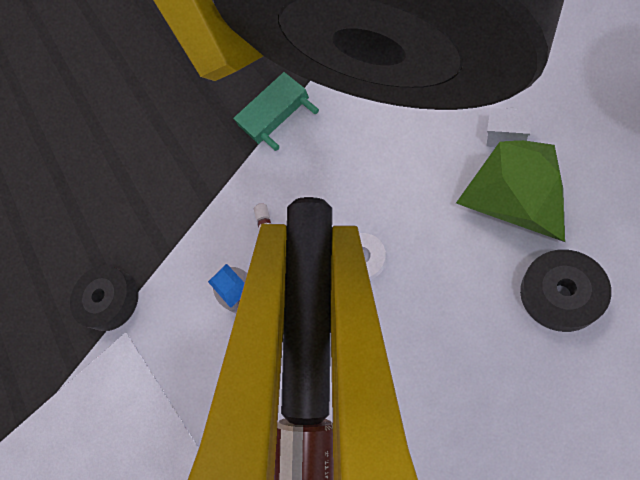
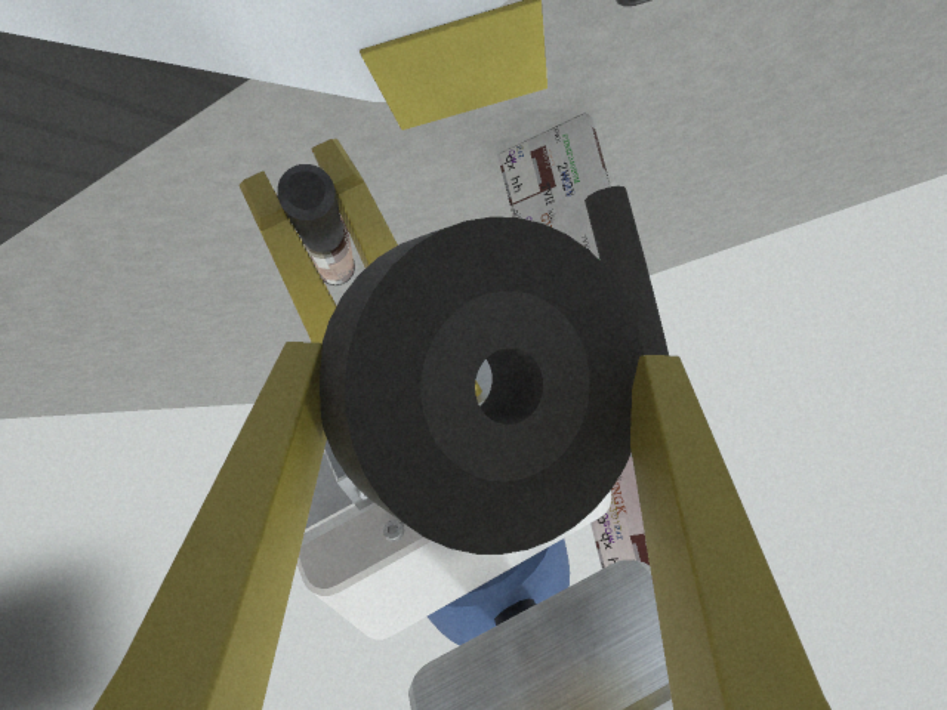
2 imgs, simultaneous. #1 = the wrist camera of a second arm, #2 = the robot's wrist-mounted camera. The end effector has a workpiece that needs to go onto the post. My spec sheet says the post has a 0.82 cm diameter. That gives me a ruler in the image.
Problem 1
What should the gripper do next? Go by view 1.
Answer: Tilt the workpiece's tail end 15° left and 8° farther from the camera, pivoting on its leading end. Shift the workpiece 8.0 mm left and 33.1 mm farther from the camera. Then guide it straight on.
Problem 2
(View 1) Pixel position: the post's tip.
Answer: [309, 200]
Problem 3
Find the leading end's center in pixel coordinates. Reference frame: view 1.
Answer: [368, 48]
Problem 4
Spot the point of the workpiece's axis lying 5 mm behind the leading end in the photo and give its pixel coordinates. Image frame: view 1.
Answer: [379, 7]
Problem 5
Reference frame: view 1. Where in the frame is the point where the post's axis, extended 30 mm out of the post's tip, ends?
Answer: [313, 48]
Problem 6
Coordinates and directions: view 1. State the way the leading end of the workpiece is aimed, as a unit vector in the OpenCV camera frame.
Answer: [-0.27, 0.96, -0.02]
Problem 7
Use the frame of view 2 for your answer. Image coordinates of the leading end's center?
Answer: [461, 379]
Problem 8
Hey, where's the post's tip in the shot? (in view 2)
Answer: [305, 190]
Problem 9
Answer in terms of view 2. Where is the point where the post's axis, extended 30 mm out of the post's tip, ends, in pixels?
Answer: [280, 127]
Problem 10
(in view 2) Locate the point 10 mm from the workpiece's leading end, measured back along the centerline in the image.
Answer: [495, 384]
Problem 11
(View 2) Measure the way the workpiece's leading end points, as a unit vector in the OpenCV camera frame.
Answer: [-0.42, -0.03, 0.91]
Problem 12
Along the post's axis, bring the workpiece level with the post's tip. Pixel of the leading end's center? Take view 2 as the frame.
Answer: [453, 376]
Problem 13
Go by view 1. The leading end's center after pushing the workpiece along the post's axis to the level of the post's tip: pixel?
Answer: [368, 131]
